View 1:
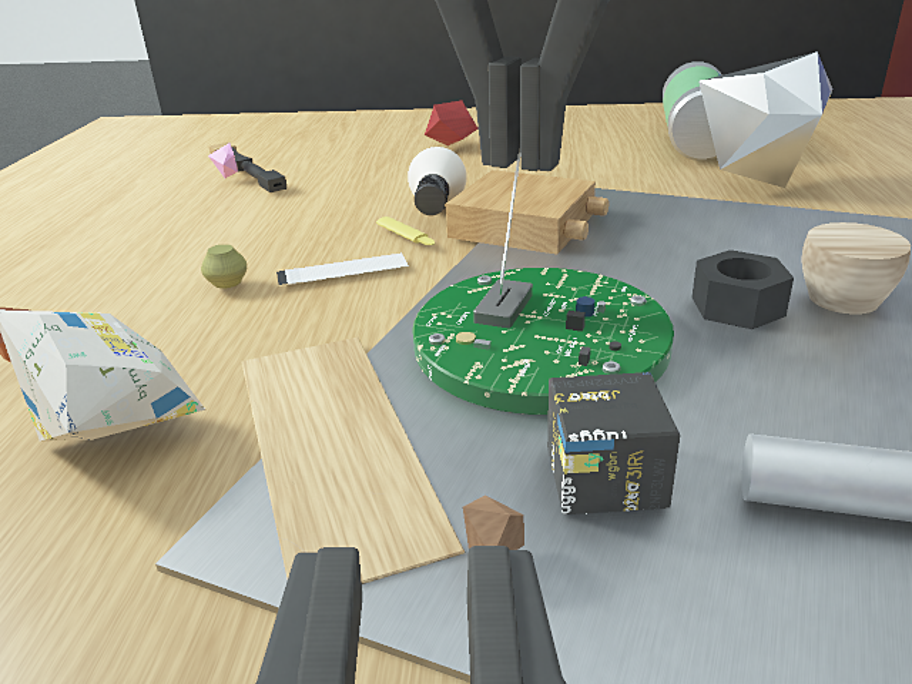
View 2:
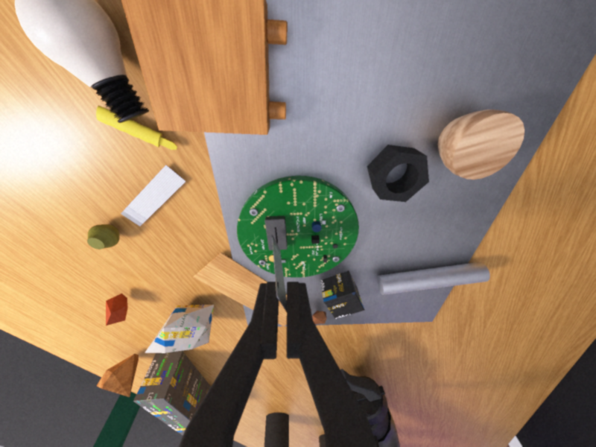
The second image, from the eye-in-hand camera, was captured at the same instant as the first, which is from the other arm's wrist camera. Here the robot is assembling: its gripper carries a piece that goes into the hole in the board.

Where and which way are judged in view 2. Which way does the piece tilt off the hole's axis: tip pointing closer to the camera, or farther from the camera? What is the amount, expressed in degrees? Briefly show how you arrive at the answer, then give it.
Tip at (276, 242)
50 mm back along its center line: (281, 292)
If it were straight, that would be at (271, 299)
The difference has a component of 6.7 px closer to the camera
At about 1.15 px/mm, that's 6.7 / 1.15 = 5.8 mm
Its back end leans asin(5.8 / 50) = 7° that way, so its tip points farther from the camera
So: 7 degrees farther
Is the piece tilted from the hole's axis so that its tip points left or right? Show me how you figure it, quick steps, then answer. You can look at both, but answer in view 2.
Tip at (276, 242)
50 mm back along its center line: (281, 292)
If it were straight, that would be at (271, 299)
The difference has a component of 9.0 px right
At about 1.81 px/mm, that's 9.0 / 1.81 = 5.0 mm
Its back end leans asin(5.0 / 50) = 6° that way, so its tip points left
So: Left
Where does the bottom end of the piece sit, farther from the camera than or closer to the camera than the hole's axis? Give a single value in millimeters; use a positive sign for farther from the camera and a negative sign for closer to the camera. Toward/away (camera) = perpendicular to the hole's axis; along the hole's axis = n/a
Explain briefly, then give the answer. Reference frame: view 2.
View 2: tip at (276, 242), hole at (276, 235)
View 1: tip at (500, 286), hole at (503, 296)
Let g be the gap along the axis, d the offset away from view 2's camera, and s the offset to the right in view 2
s ≈ 0.0 mm
In view 2 it looks 5.1 mm out along the axis: 0.61 g + 0.79 d = 5.1
In view 1 it looks 3.8 mm out along the axis: 0.89 g - 0.4 d - 0.21 s = 3.8
Solving: g = 5.3 mm, d = 2.3 mm
So: 2.3
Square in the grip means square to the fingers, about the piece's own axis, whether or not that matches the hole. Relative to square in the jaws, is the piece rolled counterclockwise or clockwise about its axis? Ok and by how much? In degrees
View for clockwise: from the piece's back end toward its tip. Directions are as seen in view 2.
22 degrees counterclockwise
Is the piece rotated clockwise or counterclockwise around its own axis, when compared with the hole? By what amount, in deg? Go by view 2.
18 degrees counterclockwise
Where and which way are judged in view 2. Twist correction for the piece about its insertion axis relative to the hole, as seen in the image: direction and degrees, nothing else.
clockwise 18°
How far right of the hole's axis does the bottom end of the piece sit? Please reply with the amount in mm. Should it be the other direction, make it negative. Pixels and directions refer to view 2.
0.0
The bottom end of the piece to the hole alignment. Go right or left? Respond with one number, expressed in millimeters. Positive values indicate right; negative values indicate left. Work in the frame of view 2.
0.0
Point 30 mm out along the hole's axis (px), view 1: (502, 222)
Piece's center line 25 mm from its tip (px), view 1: (509, 223)
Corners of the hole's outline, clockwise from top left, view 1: (508, 287), (511, 288), (498, 305), (495, 305)
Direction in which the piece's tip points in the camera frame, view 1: [-0.11, 0.88, 0.47]
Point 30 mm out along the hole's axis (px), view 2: (274, 264)
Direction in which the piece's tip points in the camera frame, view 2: [-0.15, -0.47, 0.87]
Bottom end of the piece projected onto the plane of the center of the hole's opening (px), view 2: (276, 238)
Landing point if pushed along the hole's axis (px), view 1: (501, 299)
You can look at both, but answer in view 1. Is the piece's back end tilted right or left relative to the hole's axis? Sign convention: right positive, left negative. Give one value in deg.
8
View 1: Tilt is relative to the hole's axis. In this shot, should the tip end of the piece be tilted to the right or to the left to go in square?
It should be tilted to the right.
